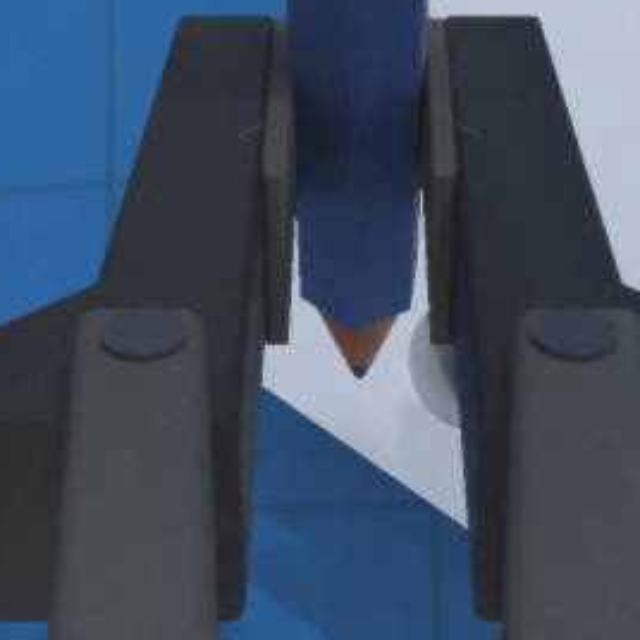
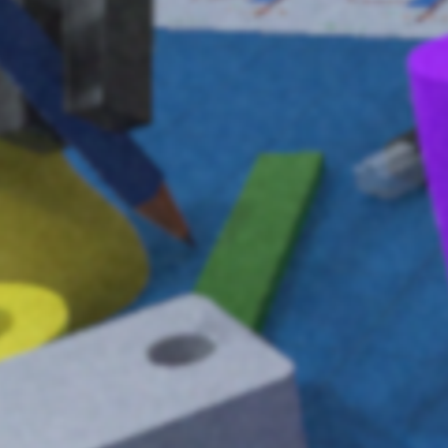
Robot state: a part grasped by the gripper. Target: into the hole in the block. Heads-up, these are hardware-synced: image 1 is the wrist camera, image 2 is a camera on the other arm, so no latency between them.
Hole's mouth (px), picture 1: (476, 358)
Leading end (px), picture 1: (359, 373)
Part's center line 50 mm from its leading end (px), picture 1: (359, 13)
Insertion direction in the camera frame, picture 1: [0.29, 0.18, 0.94]
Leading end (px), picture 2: (194, 246)
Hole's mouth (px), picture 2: (181, 348)
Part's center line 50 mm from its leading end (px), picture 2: (22, 51)
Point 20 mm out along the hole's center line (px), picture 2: (163, 255)
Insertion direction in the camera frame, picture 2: [0.09, 0.81, 0.58]
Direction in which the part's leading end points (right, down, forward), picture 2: [0.48, 0.52, 0.71]
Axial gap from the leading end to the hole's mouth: 21.0 mm
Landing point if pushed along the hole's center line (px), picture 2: (212, 344)
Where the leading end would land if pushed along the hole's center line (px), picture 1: (423, 391)
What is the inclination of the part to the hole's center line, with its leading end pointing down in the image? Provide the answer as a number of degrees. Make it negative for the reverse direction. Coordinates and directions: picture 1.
28.0
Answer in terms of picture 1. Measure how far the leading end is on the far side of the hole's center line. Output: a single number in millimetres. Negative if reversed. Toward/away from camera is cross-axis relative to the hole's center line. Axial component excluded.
4.1
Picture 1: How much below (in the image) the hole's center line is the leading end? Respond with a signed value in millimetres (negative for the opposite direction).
4.5
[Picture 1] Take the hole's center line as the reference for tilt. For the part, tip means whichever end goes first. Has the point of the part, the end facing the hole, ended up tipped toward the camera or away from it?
Away from it
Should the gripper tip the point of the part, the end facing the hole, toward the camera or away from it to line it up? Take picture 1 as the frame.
Toward the camera
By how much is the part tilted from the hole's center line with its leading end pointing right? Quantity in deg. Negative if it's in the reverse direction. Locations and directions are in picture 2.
26.6
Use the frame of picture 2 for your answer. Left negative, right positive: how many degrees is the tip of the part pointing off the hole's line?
26.6°
